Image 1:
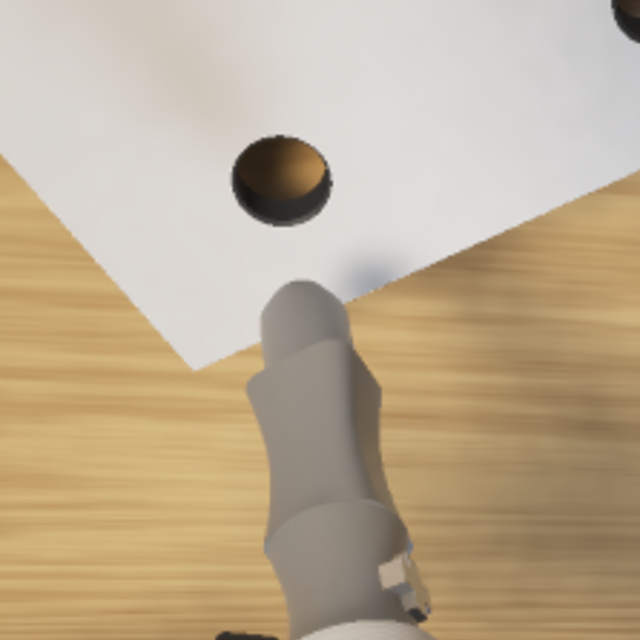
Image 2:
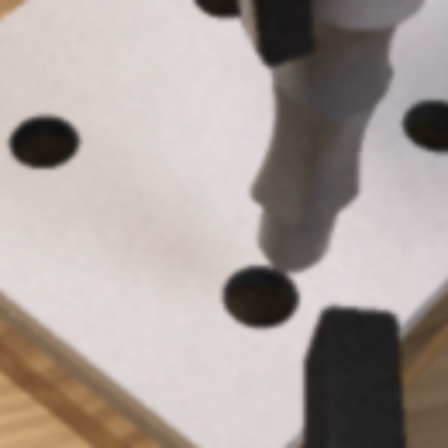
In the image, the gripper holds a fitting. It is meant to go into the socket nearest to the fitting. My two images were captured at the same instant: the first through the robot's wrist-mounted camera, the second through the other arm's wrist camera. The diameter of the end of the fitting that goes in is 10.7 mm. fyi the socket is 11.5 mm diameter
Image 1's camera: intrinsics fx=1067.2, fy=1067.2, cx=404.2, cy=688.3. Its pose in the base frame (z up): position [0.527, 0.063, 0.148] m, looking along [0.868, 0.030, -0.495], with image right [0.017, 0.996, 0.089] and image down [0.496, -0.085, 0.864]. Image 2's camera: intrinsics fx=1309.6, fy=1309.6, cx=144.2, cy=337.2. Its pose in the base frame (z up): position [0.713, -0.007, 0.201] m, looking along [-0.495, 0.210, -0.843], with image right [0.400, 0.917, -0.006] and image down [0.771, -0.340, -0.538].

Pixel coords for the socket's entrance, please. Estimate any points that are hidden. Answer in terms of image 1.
[281, 183]

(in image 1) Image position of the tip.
[301, 305]

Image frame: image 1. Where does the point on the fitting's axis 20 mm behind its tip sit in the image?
[320, 427]

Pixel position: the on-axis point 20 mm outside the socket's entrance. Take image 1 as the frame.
[287, 292]

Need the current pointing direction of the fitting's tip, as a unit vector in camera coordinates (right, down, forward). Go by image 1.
[-0.15, -0.86, 0.49]

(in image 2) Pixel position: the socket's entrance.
[260, 296]

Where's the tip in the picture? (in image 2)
[289, 253]

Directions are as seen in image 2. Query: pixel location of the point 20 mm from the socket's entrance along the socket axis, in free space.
[269, 220]

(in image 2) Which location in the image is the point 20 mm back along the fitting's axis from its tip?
[311, 163]

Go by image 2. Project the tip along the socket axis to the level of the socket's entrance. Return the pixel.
[280, 315]

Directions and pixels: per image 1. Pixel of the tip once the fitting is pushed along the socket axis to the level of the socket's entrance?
[295, 215]

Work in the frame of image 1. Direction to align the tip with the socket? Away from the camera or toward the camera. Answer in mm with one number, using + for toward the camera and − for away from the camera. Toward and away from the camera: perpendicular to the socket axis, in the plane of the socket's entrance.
4.6

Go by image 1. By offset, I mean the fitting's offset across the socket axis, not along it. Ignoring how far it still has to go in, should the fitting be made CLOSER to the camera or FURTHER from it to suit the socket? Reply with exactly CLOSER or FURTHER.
CLOSER
